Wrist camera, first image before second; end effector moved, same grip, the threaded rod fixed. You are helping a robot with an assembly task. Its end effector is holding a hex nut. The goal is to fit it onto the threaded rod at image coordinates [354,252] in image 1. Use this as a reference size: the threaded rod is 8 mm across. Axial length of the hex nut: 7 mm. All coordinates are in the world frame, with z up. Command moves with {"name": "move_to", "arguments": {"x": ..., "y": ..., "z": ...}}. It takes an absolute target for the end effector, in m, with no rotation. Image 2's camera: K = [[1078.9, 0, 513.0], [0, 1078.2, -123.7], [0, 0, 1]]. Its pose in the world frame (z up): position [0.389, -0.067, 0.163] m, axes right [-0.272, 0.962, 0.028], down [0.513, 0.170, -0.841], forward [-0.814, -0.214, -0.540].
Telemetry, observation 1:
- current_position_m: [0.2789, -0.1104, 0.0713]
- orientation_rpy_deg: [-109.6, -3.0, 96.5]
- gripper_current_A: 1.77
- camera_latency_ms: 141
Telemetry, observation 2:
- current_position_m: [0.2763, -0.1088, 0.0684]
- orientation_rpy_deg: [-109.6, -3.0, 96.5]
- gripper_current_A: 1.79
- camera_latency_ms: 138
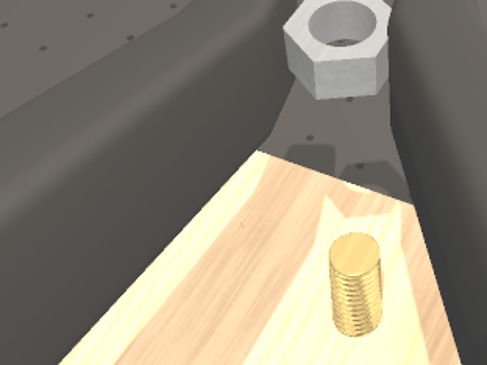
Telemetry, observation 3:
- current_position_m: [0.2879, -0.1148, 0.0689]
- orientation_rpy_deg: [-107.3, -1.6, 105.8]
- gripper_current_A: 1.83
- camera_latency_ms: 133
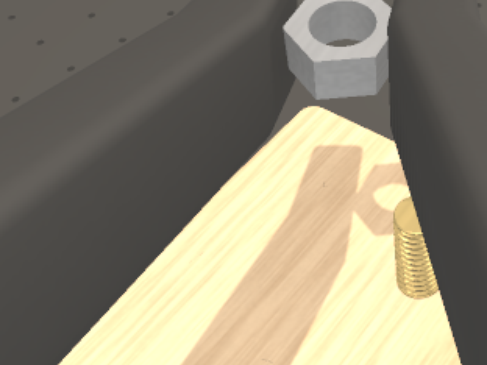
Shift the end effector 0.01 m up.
{"name": "move_to", "arguments": {"x": 0.2879, "y": -0.1148, "z": 0.0789}}

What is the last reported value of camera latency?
133 ms
